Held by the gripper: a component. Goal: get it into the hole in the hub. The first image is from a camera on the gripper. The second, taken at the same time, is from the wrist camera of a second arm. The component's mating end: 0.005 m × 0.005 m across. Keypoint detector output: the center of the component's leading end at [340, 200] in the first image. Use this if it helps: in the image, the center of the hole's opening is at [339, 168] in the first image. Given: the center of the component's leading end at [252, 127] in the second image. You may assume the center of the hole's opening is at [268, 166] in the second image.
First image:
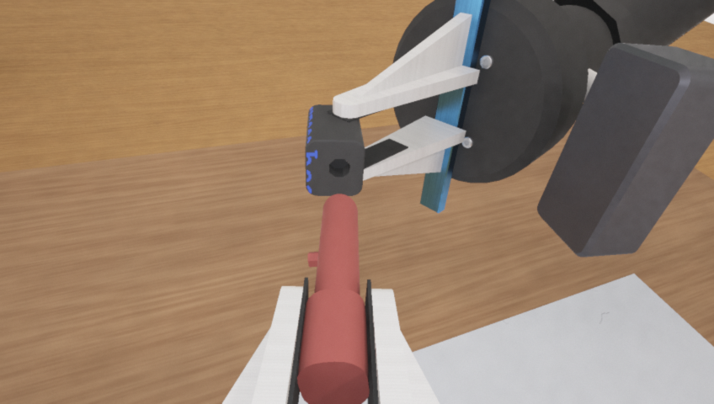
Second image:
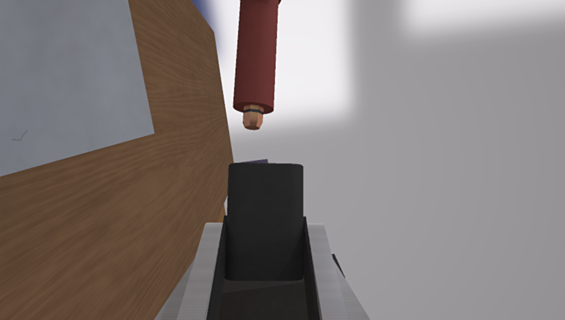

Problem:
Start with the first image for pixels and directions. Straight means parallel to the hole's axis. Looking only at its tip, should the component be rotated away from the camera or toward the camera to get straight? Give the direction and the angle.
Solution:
Toward the camera, 2°
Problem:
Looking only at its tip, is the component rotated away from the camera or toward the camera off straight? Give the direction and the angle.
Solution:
Away from the camera, 2°
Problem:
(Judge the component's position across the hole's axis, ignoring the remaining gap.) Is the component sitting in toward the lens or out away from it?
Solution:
out
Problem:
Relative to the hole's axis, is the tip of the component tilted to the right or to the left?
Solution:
right
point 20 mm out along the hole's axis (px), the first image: [342, 209]
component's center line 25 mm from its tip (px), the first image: [338, 262]
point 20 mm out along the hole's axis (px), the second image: [269, 91]
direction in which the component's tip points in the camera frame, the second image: [-0.04, 0.98, -0.19]
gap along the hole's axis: 10.0 mm
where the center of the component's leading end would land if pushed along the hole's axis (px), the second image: [251, 166]
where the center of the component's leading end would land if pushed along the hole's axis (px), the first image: [339, 181]
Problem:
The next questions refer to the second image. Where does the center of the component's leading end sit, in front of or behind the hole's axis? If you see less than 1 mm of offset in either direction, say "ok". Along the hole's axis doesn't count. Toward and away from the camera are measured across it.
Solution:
ok
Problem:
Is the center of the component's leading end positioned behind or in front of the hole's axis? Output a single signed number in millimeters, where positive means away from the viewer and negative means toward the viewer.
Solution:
-0.1
